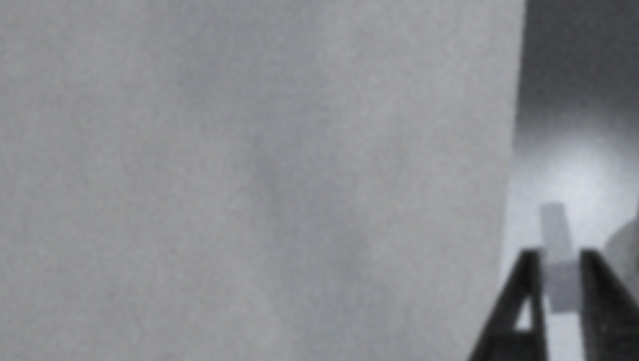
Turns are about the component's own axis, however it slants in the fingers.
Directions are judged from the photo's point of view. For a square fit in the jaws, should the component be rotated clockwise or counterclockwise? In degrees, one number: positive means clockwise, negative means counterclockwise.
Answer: 7
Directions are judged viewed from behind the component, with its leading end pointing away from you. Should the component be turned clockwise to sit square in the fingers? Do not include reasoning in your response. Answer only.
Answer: yes
